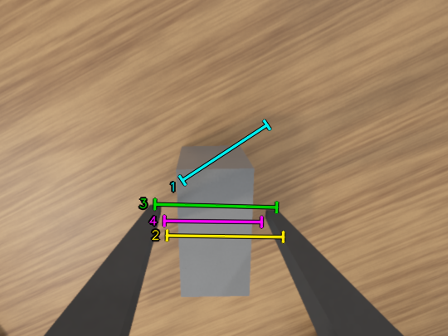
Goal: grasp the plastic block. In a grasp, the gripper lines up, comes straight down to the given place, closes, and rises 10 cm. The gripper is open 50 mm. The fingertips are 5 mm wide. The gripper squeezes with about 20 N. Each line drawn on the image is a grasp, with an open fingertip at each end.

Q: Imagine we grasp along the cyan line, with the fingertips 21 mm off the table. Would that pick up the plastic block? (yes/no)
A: no
